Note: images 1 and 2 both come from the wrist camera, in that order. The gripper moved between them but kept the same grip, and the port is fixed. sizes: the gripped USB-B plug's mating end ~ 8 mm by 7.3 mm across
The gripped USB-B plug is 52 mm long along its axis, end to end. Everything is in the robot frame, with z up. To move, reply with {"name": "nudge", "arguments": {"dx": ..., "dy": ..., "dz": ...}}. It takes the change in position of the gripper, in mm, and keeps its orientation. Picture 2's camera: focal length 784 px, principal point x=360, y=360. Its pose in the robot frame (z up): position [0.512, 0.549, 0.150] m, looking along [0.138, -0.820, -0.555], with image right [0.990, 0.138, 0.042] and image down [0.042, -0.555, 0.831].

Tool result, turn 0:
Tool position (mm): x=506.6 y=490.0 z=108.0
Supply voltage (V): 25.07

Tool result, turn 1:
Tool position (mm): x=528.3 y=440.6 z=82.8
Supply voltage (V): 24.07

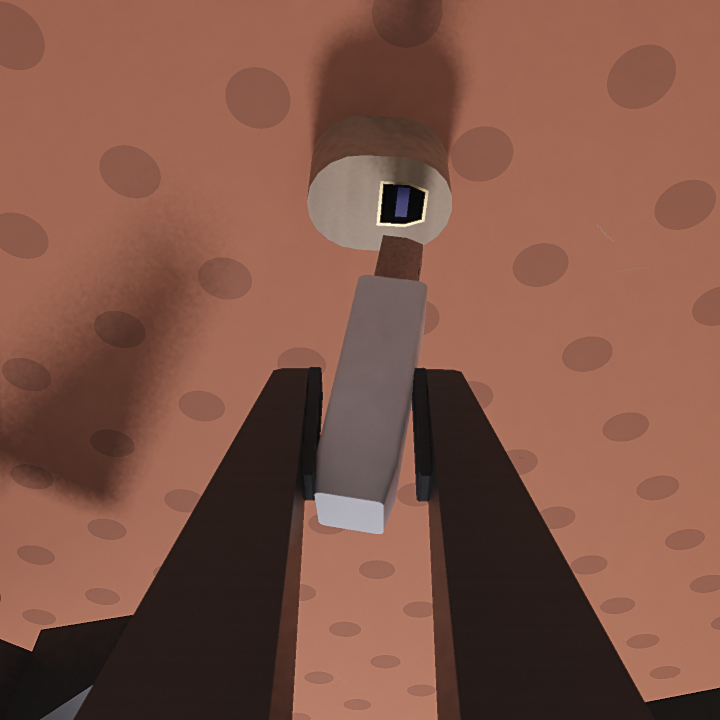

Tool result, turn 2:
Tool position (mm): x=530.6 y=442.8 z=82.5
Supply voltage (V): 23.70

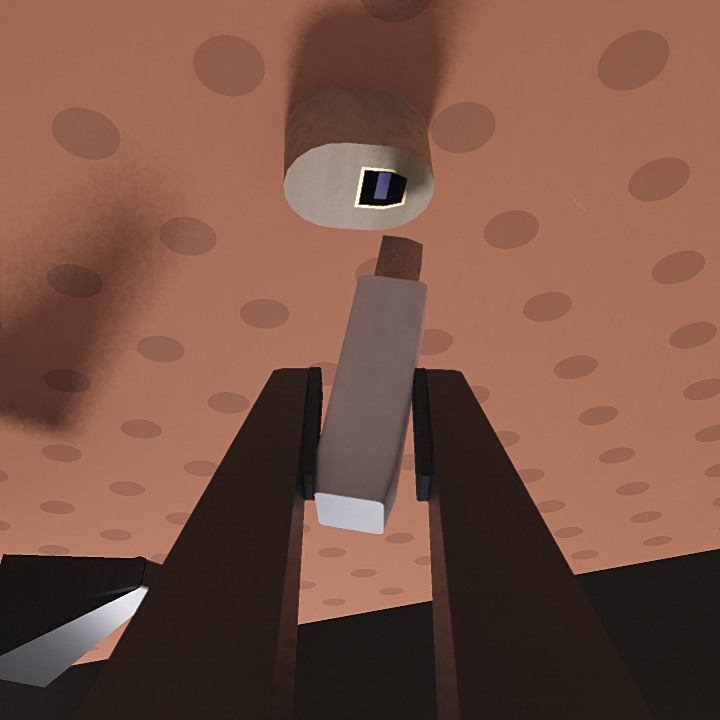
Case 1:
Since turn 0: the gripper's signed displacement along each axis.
x=24.0 y=-47.2 z=-25.5

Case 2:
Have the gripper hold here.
{"name": "nudge", "arguments": {"dx": 0.0, "dy": 0.0, "dz": 0.0}}
